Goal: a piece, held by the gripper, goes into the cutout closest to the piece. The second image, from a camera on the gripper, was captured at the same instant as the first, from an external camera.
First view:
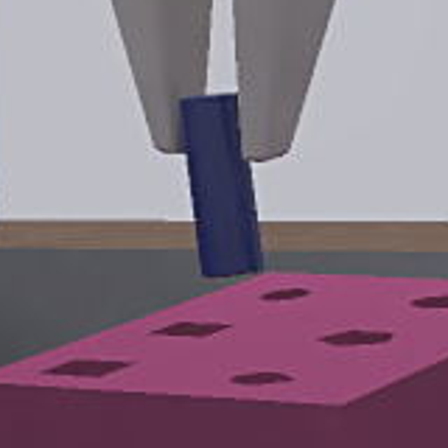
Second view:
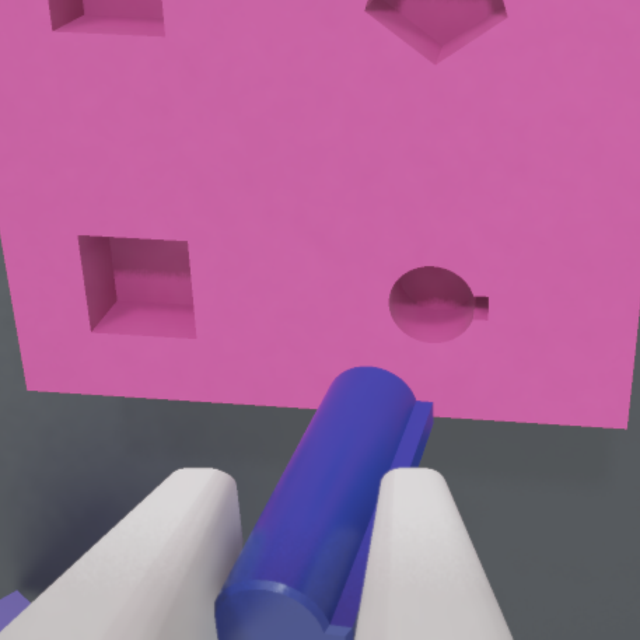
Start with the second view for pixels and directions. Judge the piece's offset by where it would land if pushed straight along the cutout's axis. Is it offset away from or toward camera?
Away

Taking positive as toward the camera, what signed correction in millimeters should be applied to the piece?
+3 mm

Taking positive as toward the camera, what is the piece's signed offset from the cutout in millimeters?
-3 mm

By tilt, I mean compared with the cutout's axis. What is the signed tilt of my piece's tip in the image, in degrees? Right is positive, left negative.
5°

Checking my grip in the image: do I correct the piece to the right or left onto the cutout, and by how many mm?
Right, 4 mm

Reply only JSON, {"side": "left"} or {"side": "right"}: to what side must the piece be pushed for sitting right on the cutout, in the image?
{"side": "right"}

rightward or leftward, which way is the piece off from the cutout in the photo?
leftward

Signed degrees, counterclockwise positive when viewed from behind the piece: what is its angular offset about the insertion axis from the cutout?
+2

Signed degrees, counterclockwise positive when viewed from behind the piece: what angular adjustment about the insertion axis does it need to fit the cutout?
-2
